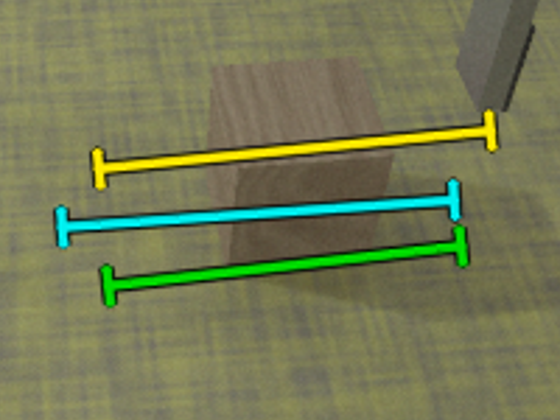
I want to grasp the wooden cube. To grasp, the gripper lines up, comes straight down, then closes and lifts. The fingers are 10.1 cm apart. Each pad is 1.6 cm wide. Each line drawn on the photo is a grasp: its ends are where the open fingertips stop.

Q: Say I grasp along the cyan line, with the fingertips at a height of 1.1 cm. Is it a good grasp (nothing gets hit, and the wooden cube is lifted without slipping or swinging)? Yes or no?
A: Yes
